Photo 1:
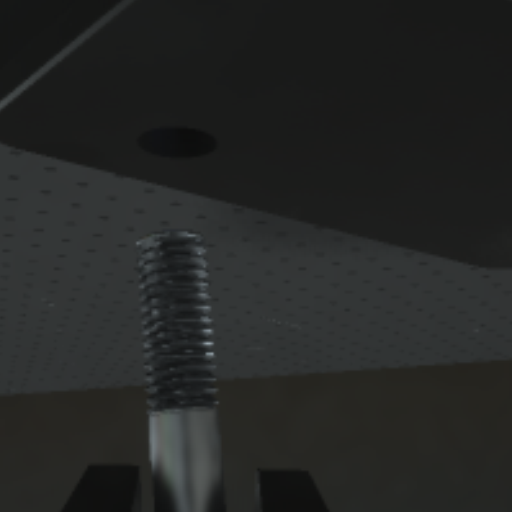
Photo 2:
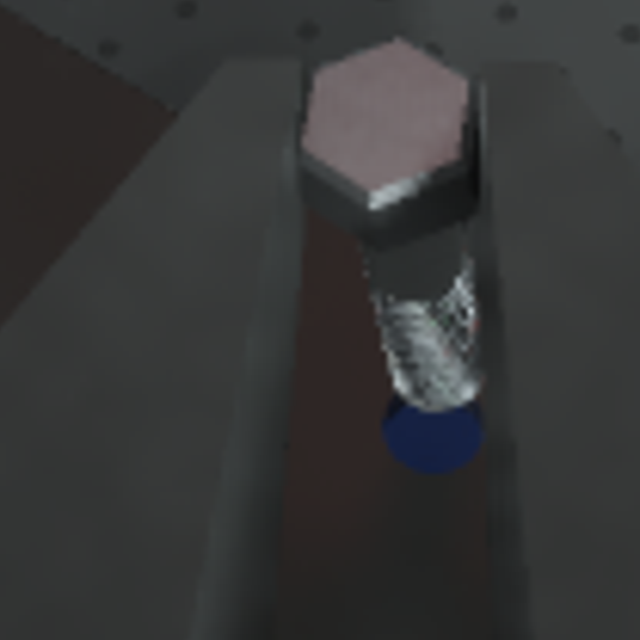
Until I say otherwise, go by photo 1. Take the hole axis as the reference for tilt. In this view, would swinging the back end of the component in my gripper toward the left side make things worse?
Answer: No
